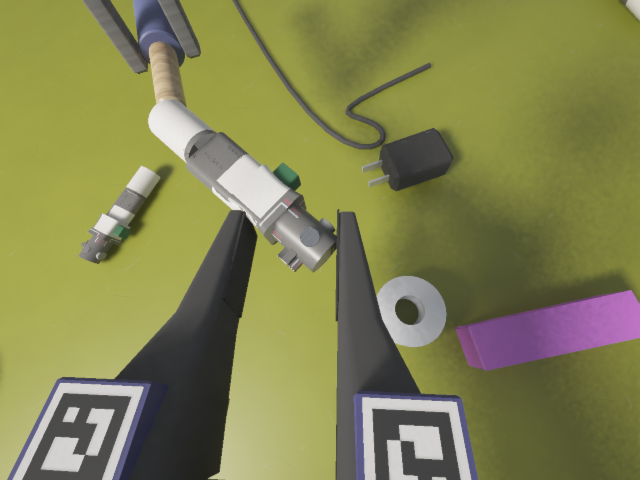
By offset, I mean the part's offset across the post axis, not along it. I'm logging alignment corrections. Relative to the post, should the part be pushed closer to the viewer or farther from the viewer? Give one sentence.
It should be pushed farther from the viewer.

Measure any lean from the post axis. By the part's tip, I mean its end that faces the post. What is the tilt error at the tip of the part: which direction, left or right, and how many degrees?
Left, 29°

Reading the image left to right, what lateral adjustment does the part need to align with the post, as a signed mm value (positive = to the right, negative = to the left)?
+2.0 mm
